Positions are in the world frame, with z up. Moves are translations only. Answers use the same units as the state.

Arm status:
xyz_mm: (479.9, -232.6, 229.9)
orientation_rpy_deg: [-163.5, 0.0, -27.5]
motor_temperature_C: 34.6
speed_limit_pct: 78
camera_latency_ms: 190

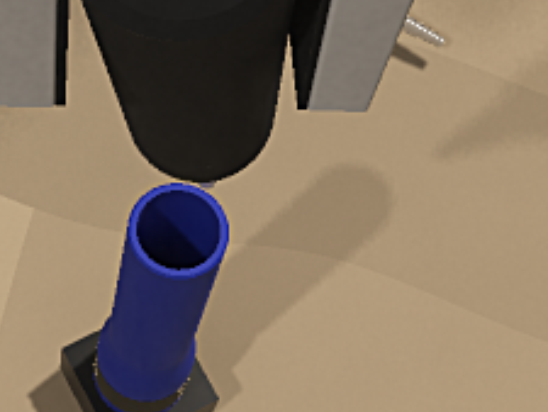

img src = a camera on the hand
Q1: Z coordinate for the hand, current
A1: 229.9 mm
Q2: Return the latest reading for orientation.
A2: [-163.5, 0.0, -27.5]
